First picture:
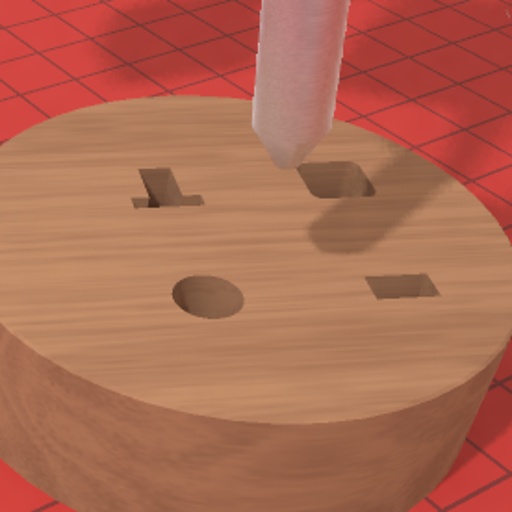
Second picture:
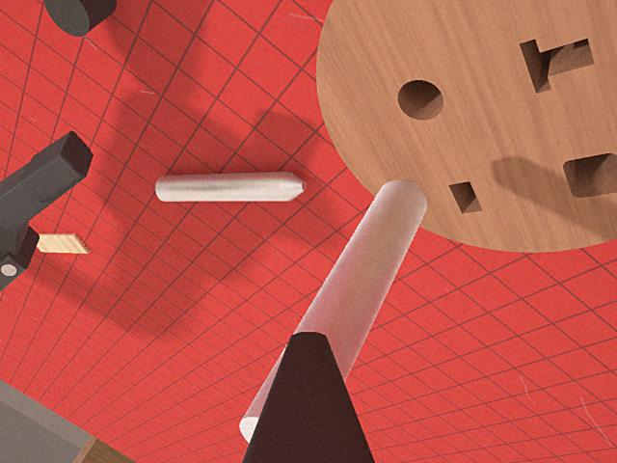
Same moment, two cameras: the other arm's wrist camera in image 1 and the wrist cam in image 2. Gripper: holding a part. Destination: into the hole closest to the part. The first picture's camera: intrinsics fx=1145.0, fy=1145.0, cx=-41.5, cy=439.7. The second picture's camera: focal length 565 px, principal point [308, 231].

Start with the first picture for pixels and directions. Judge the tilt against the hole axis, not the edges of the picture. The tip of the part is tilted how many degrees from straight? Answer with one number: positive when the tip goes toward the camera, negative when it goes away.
-3°

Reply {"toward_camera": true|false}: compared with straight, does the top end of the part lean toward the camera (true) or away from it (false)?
{"toward_camera": true}

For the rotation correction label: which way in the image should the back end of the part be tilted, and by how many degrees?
Right, 6°

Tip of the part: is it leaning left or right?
Right.

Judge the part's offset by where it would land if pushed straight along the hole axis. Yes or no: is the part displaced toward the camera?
No
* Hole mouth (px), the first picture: [208, 296]
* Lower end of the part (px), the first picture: [287, 163]
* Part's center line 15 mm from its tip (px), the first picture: [296, 80]
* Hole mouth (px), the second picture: [420, 100]
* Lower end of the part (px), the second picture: [411, 185]
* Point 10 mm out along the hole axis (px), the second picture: [411, 120]
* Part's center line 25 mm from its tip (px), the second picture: [379, 244]
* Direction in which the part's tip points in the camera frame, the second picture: [0.42, -0.60, 0.69]
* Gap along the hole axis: 26.8 mm
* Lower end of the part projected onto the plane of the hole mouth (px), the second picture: [433, 126]
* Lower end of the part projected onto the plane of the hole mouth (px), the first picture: [255, 292]

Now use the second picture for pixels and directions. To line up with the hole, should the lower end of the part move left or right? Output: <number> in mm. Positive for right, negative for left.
-6.3

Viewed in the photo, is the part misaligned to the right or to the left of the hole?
Right
